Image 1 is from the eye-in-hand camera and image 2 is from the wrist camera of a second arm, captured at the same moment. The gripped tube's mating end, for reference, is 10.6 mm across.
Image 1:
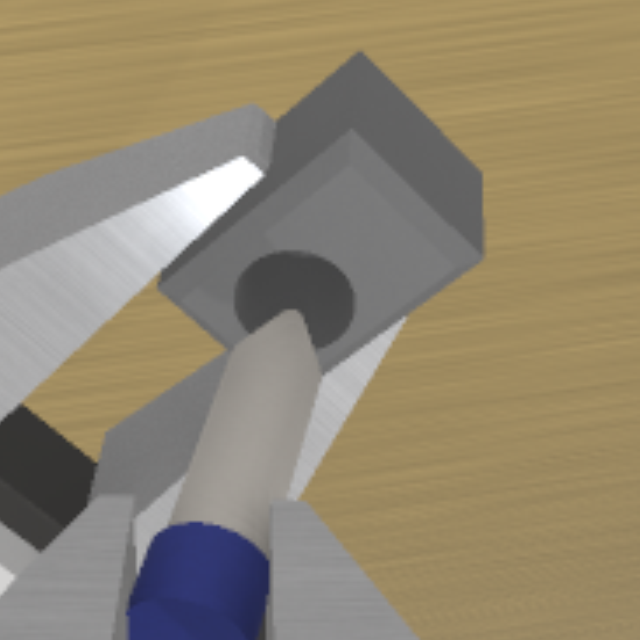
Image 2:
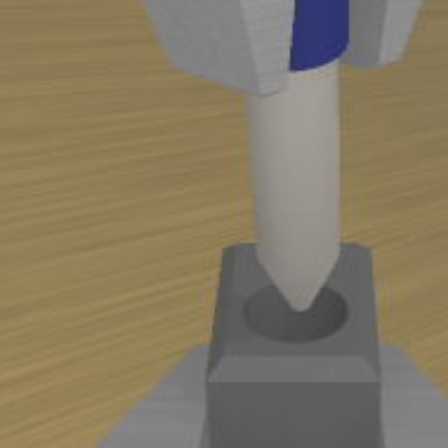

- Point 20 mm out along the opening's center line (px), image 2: (294, 178)

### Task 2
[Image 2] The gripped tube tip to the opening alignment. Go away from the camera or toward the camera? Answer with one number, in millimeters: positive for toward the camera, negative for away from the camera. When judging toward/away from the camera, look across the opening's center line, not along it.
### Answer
-1
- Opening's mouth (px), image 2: (295, 310)
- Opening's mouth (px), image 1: (294, 302)
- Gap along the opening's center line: 2 mm

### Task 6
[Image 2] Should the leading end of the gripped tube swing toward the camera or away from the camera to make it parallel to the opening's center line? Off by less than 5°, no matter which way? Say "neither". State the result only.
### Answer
Toward
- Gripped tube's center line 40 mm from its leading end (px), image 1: (207, 573)
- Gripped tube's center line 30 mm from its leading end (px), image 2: (292, 112)
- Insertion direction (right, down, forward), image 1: [0.10, -0.59, 0.80]
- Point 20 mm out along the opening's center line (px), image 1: (279, 406)
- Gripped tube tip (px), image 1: (292, 318)

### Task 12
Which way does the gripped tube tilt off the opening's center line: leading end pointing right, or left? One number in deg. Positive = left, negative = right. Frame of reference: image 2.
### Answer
-1
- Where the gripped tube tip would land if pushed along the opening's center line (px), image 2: (300, 314)
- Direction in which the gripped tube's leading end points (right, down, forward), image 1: [0.22, -0.65, 0.72]
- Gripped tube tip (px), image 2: (300, 304)
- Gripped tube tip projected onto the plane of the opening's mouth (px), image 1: (293, 310)
